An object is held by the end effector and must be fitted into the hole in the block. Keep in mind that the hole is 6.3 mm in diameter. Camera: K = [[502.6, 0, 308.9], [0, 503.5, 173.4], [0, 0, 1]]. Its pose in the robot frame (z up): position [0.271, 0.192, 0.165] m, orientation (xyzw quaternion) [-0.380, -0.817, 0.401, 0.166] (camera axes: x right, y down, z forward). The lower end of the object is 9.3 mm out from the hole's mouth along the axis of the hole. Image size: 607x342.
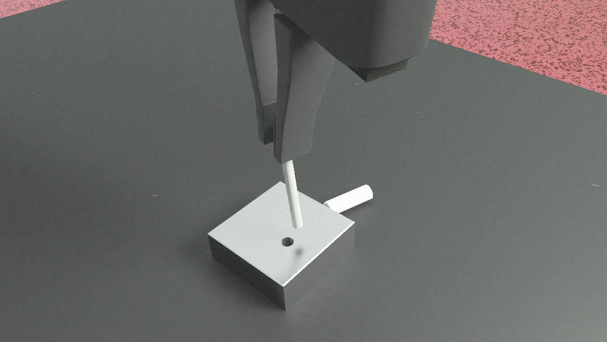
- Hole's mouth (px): (287, 241)
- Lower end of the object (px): (297, 225)
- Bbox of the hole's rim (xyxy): [281, 237, 293, 246]
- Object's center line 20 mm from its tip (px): (291, 190)
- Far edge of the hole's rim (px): (287, 237)
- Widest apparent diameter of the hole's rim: 13 px
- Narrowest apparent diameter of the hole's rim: 9 px
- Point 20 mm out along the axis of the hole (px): (284, 212)
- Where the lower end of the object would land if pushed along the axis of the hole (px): (298, 238)
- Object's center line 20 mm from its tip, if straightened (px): (295, 194)
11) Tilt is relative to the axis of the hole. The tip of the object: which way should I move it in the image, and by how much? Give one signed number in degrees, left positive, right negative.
5°
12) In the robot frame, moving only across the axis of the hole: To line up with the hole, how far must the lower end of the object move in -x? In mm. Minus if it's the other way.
-5
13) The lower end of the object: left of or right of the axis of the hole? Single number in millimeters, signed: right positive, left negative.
+6
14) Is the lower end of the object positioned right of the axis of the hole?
Yes
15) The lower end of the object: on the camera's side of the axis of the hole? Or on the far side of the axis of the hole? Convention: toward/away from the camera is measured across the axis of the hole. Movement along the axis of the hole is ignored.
Far side
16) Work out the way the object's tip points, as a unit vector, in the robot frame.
[0.06, 0.18, -0.98]
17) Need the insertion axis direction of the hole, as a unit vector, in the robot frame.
[0.00, 0.00, -1.00]
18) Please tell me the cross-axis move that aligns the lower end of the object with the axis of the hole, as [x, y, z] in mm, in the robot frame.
[5.0, -3.0, 0.0]
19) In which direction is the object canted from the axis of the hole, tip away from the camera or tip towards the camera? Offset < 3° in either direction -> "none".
Towards
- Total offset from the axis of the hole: 6 mm
